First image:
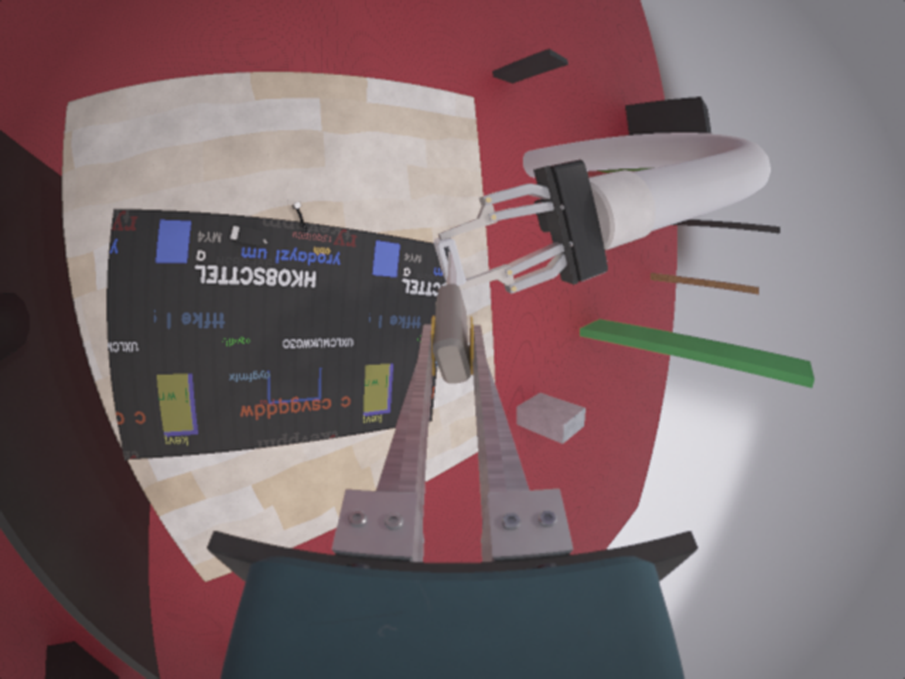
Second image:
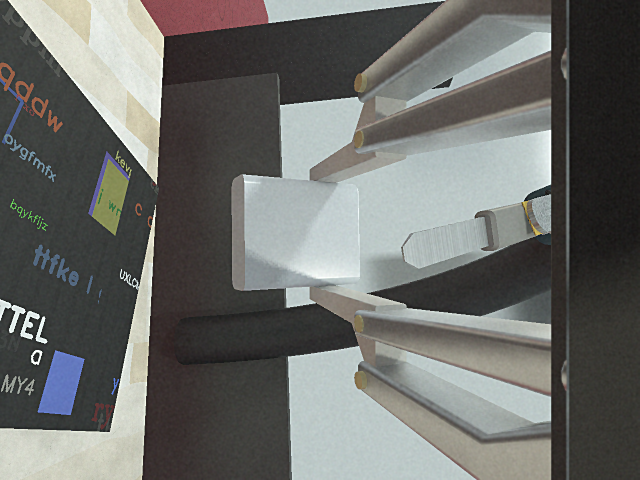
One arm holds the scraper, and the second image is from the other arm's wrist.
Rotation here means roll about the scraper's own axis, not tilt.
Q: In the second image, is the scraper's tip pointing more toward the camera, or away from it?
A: Toward
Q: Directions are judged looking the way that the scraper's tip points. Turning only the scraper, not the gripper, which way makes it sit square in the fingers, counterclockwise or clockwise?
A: Clockwise
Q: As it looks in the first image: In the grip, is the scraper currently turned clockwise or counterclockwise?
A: Counterclockwise
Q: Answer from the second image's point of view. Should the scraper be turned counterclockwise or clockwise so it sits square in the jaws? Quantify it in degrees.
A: Counterclockwise, 14.4 deg
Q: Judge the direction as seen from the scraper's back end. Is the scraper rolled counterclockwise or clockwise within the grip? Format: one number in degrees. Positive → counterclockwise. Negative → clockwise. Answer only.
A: +14.4
